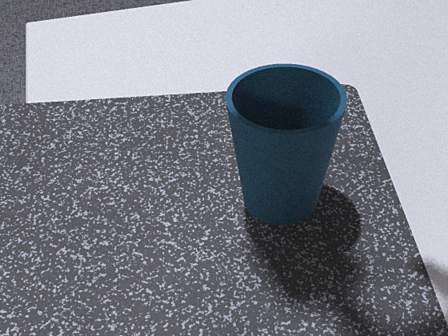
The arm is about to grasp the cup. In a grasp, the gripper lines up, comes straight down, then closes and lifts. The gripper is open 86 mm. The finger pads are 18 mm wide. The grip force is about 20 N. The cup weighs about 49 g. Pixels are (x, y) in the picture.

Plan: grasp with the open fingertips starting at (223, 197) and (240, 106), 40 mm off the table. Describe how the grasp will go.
It slips out as the fingers close.
